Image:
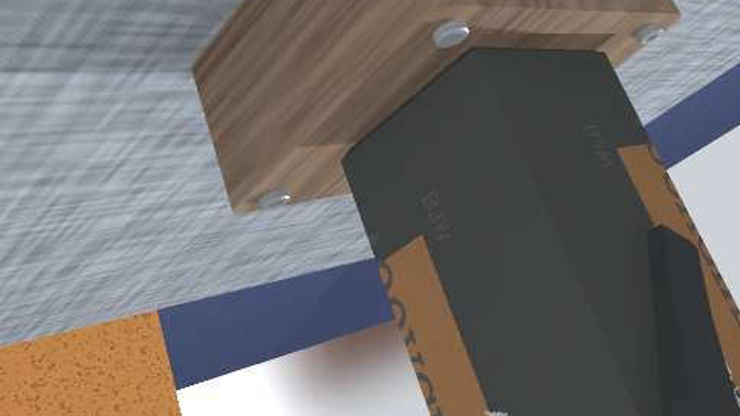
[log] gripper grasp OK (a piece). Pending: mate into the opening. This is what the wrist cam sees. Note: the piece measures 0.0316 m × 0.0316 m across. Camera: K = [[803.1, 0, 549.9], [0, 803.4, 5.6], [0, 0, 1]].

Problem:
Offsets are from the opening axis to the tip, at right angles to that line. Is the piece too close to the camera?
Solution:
Yes.
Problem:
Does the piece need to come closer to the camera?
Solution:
No.
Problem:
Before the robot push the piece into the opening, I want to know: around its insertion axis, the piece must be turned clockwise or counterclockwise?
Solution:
Counterclockwise
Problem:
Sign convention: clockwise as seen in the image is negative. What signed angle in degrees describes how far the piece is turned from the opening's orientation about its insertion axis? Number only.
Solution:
-3
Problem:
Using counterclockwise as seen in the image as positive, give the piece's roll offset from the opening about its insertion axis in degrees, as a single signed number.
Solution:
-3
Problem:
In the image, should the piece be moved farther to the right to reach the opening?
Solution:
Yes
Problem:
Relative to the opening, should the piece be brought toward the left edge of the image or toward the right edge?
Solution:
It should be brought toward the right edge.
